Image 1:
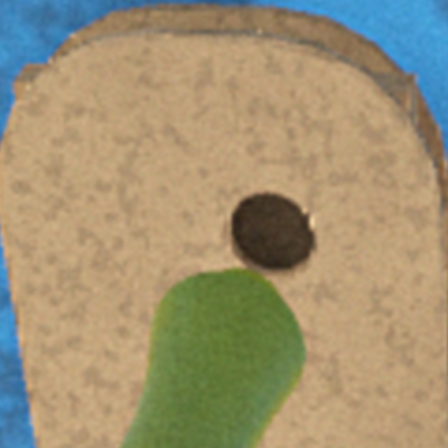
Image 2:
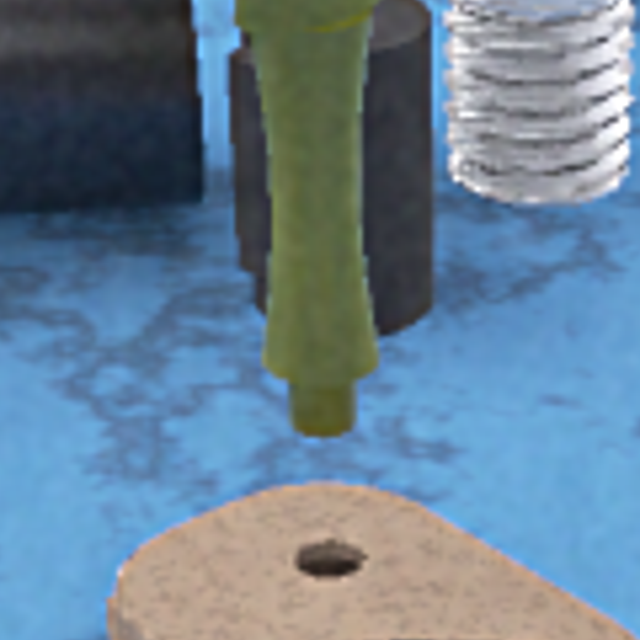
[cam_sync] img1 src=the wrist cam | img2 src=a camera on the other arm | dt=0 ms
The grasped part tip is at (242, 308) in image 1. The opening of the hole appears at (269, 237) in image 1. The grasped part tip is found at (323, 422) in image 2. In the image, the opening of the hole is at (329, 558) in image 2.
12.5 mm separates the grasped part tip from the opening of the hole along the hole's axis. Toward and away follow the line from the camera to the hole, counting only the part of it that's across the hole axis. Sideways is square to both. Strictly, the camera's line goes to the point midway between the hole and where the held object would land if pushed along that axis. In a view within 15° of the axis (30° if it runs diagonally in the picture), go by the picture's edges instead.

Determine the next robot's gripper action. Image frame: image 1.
It's lined up and straight, so slide it straight in.

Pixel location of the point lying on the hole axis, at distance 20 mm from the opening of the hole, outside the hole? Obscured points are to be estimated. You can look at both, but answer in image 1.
(223, 360)

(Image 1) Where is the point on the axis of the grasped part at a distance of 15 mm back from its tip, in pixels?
(202, 413)

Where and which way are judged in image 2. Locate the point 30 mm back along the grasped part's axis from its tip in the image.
(310, 57)

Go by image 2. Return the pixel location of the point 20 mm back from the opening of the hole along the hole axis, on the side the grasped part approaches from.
(321, 337)

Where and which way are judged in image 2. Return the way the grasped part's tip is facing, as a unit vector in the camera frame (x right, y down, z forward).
[-0.03, 0.77, 0.64]

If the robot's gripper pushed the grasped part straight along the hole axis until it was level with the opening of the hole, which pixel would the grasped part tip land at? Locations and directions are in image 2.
(328, 557)

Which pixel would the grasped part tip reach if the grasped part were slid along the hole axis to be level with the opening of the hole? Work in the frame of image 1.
(269, 235)
